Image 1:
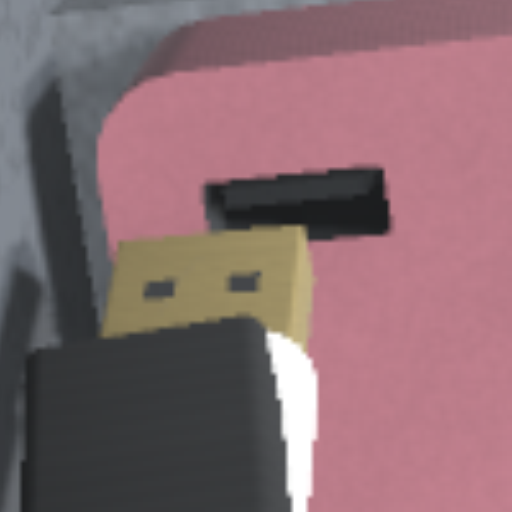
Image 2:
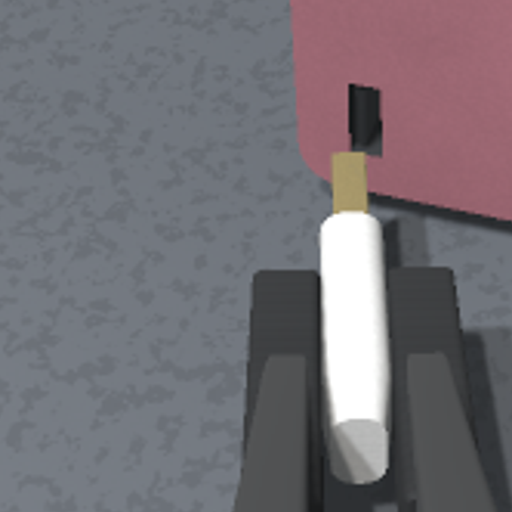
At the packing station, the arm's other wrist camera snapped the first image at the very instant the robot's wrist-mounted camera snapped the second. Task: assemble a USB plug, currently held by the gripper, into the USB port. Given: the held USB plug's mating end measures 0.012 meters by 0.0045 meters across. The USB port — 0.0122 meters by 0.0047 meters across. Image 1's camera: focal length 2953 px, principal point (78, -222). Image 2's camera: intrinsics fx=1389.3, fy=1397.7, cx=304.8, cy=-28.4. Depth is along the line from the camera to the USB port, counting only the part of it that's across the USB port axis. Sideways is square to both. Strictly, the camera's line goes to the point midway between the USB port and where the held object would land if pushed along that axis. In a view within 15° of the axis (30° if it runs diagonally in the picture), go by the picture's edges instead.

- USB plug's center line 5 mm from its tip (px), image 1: (209, 308)
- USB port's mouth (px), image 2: (365, 121)
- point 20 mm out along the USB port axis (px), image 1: (256, 309)
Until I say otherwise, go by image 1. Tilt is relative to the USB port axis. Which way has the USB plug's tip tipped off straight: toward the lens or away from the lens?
Toward the lens, by 16°.
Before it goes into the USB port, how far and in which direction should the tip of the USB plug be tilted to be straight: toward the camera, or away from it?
16° away from the camera
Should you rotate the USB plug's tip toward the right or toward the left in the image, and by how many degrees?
Toward the right, 9°
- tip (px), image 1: (216, 259)
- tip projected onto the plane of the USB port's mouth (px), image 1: (234, 218)
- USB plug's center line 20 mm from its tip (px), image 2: (353, 298)
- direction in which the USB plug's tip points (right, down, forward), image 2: [0.00, -0.56, 0.83]
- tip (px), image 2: (348, 185)
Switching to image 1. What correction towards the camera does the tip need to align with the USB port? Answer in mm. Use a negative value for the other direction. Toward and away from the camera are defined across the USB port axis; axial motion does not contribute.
2.3
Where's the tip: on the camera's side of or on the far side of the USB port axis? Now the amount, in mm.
2.3 mm to the far side
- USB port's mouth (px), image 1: (296, 208)
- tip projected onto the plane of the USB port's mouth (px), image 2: (367, 144)
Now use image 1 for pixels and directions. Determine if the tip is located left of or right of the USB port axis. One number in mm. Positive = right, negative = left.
-3.5
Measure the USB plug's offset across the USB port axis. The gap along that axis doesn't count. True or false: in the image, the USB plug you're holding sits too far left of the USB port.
True
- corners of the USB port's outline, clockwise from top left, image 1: (200, 183), (382, 164), (393, 233), (211, 251)
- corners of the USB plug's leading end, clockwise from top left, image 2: (331, 151), (365, 151), (365, 217), (332, 218)
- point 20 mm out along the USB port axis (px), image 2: (319, 220)
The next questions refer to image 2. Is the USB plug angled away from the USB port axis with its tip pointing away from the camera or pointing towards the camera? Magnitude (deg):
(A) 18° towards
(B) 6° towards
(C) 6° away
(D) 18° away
C
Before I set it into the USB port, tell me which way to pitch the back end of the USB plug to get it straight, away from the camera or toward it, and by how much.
Away from the camera by 6°
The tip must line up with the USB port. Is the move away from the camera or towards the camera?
towards
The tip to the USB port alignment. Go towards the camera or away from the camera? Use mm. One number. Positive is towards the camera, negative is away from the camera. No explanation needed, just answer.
3.9
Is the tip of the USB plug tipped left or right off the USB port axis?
left
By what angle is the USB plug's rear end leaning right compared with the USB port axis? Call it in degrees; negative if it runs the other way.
18
